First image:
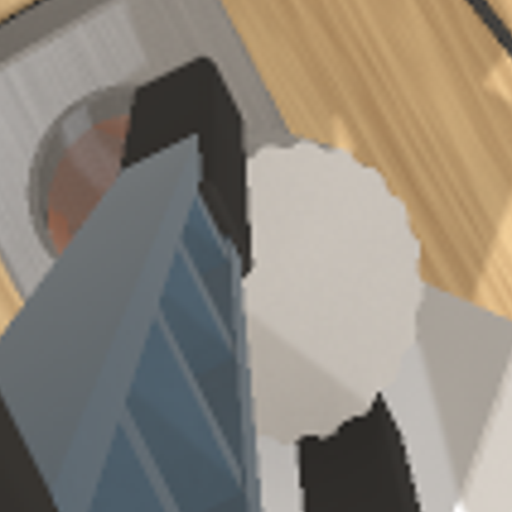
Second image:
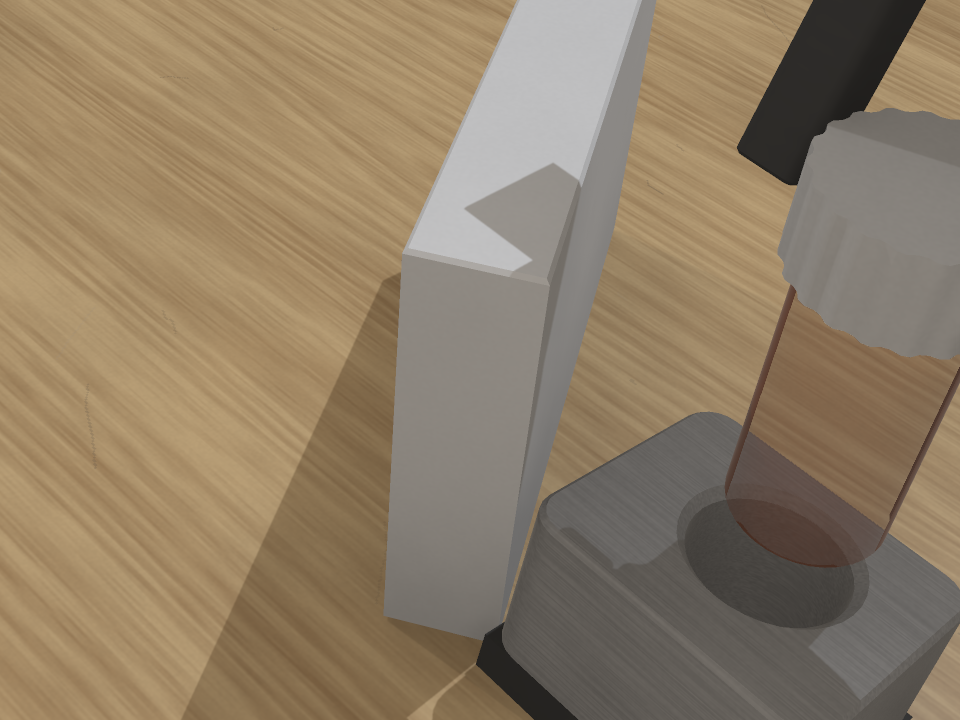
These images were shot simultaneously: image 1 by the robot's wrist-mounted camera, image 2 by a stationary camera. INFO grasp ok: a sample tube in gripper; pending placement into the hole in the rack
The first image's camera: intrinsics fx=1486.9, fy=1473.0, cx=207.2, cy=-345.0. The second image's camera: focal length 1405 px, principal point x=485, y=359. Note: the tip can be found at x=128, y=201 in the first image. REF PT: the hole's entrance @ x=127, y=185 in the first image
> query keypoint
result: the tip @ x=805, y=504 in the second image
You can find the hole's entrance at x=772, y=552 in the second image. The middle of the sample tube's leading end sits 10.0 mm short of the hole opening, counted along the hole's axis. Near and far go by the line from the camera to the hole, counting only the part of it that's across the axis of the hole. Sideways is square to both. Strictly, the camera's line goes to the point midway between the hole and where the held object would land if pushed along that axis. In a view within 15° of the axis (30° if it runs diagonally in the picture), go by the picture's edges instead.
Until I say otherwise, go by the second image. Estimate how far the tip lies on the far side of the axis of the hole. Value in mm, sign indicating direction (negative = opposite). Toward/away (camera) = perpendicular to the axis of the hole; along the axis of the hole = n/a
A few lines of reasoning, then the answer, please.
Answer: The second image: tip at x=805, y=504, hole at x=772, y=552
The first image: tip at x=128, y=201, hole at x=127, y=185
Let g be the gap along the axis, d the offset away from the second image's camera, and s the offset to the right in the second image
s ≈ 1.4 mm
In the second image it looks 8.2 mm out along the axis: 0.76 g + 0.65 d = 8.2
In the first image it looks -1.2 mm across the axis (right is positive): -0.98 d - 0.19 s = -1.2
Solving: g = 10.0 mm, d = 1.0 mm
Answer: 1.0
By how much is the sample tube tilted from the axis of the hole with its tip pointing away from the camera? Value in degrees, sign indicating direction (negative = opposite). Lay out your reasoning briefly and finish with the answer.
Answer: If it were straight, the sample tube would be seen about 52° from end-on
It's seen about 43° from end-on
Its tail end leans 52 - 43 = 9° nearer to the camera, so its tip points further from the camera
Answer: 9
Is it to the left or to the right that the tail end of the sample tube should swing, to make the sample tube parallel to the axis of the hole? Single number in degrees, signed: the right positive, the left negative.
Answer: 2
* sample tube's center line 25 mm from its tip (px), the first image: x=188, y=233
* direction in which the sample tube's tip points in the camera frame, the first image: [-0.35, 0.18, 0.92]
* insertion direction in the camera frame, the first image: [-0.24, 0.10, 0.97]
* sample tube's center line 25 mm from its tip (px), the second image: x=853, y=384
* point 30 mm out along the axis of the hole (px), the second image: x=842, y=400
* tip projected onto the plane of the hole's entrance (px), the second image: x=783, y=552
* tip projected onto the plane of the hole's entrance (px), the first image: x=116, y=184
